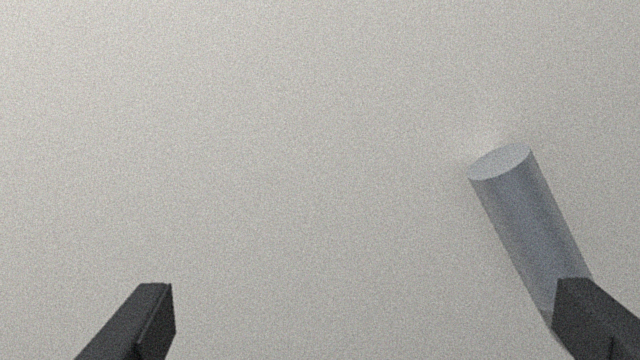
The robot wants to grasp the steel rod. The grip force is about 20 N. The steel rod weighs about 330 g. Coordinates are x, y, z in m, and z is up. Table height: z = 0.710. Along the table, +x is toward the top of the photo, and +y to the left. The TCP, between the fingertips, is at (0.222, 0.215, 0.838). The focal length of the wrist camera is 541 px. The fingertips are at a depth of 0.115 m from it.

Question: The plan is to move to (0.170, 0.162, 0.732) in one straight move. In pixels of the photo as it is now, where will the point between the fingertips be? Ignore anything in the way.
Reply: (462, 280)

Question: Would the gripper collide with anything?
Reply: Yes.
